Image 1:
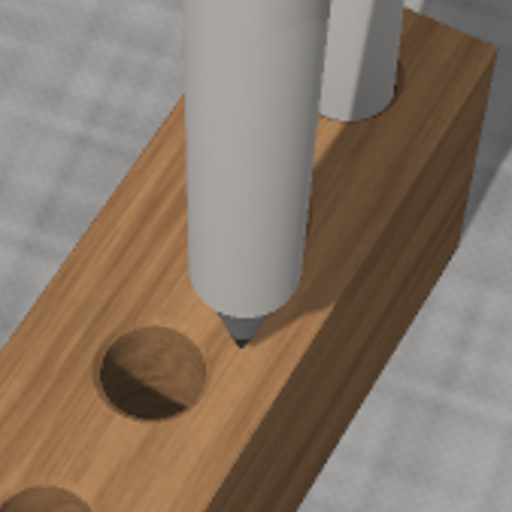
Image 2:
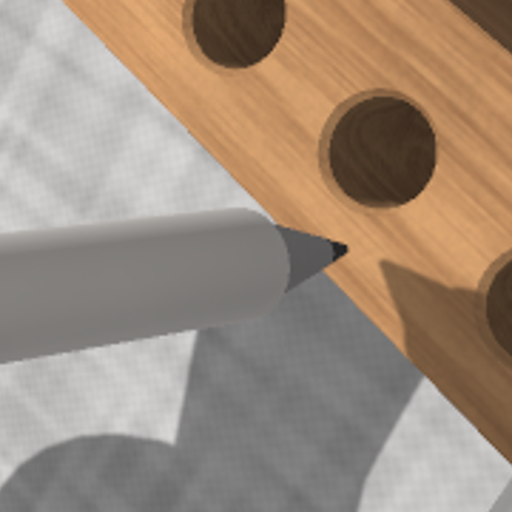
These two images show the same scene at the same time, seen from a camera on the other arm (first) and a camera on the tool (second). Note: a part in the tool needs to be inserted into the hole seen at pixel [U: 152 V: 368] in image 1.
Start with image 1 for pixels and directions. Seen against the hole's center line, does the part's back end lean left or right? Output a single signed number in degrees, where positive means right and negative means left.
1
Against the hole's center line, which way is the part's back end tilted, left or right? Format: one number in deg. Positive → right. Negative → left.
1
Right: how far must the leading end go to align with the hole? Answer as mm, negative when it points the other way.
-9.8
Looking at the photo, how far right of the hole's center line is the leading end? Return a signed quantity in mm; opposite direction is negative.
9.8
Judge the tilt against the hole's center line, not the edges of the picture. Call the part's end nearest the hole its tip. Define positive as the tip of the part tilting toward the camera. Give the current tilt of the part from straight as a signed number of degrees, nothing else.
-4
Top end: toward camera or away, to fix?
away
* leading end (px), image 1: (241, 343)
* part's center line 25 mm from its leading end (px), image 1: (246, 226)
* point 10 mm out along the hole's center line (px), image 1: (147, 321)
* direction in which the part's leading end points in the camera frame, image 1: [0.00, 0.32, 0.95]
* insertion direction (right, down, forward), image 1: [0.03, 0.38, 0.92]
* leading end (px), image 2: (343, 249)
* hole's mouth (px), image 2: (377, 153)
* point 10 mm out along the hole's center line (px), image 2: (326, 156)
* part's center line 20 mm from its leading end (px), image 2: (220, 266)
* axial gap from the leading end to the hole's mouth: 4.1 mm
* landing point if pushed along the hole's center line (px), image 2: (364, 246)
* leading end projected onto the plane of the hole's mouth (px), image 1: (241, 362)
